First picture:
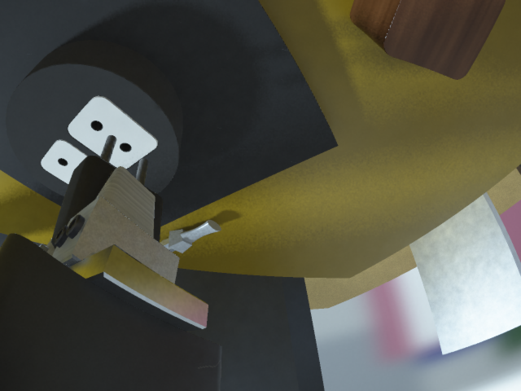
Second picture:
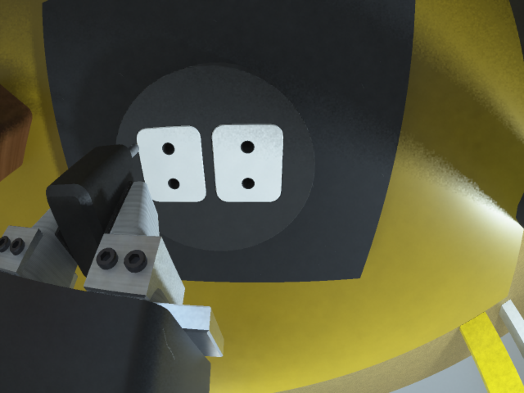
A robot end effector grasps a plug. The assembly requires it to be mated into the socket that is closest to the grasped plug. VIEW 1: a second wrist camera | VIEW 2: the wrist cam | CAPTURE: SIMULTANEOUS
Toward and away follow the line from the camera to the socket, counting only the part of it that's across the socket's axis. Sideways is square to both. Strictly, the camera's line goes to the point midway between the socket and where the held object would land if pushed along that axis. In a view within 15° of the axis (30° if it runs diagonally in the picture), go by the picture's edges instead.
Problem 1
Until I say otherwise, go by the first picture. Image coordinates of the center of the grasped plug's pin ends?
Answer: [128, 149]
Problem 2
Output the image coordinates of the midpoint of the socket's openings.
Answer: [111, 136]
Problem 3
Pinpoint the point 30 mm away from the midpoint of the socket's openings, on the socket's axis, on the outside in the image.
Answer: [94, 186]
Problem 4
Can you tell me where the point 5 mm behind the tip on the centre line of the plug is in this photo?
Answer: [126, 158]
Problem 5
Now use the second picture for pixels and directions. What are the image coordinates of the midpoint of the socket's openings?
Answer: [171, 166]
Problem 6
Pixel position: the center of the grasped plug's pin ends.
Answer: [139, 167]
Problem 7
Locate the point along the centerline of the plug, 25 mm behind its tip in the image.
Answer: [116, 195]
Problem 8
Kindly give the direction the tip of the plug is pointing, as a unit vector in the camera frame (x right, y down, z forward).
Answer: [-0.01, -0.52, 0.86]
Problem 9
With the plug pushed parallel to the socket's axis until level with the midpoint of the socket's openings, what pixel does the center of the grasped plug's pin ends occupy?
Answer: [148, 156]
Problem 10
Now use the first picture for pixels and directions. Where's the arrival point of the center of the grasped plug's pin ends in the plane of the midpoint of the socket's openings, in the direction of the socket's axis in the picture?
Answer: [133, 132]
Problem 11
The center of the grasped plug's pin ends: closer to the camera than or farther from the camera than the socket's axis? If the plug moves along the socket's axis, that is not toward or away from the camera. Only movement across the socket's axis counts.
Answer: Closer
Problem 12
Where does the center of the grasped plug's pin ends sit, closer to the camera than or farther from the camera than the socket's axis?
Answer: Closer
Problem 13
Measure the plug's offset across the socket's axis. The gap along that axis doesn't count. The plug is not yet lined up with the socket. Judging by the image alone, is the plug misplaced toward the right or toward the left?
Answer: Toward the right
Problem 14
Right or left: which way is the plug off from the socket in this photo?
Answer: It's off to the right.
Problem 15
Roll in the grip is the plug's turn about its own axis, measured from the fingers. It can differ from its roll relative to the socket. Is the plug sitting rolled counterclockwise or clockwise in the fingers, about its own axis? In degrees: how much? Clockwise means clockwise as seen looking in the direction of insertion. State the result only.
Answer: 1 degree counterclockwise
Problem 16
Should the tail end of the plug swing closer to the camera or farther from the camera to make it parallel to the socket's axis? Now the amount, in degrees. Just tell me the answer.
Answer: 0 degrees
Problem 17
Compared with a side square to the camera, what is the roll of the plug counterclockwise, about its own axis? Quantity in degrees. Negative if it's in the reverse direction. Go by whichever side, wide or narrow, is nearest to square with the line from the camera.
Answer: -26
